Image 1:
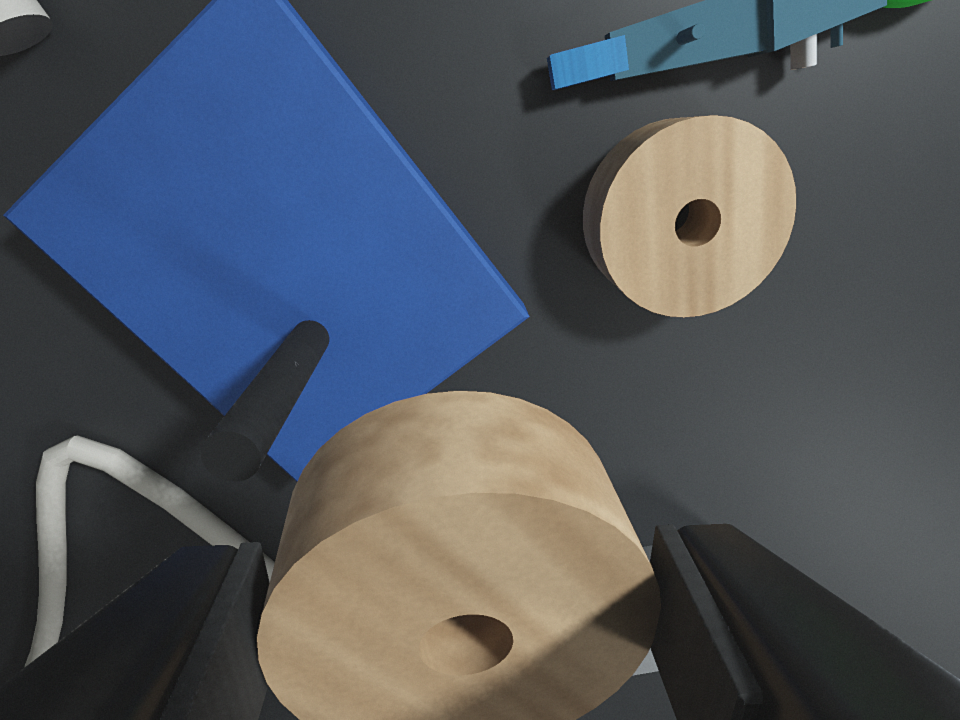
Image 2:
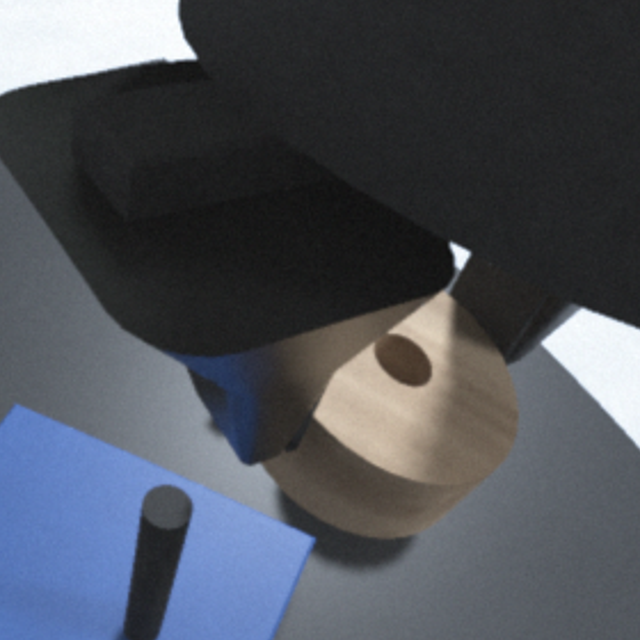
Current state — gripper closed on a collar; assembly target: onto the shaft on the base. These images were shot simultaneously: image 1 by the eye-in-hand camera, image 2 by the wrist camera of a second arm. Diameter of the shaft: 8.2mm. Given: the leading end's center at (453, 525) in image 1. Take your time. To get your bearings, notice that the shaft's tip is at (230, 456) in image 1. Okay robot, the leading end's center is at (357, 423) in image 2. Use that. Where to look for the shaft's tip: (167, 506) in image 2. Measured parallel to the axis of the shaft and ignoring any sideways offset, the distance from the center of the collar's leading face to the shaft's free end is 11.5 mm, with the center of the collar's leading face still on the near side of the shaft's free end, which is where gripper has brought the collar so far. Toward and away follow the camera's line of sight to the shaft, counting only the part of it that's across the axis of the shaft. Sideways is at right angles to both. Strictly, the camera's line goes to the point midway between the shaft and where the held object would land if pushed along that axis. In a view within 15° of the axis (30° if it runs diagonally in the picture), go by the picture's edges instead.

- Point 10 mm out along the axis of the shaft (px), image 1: (202, 499)
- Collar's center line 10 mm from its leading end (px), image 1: (460, 590)
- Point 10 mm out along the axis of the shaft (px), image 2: (174, 470)
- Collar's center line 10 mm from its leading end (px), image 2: (383, 386)
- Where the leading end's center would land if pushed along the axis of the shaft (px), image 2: (337, 464)
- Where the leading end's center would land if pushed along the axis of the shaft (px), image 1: (452, 475)
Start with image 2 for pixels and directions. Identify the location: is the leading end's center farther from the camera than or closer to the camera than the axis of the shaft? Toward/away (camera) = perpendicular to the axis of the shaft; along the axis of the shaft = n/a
Farther
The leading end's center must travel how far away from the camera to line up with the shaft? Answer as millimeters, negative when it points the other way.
-20.3
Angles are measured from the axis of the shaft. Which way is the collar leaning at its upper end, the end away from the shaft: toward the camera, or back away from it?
Toward the camera
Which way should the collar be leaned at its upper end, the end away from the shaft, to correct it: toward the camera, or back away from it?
Back away from it
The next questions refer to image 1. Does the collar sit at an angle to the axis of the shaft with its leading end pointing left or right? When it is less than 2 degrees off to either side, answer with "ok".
Left
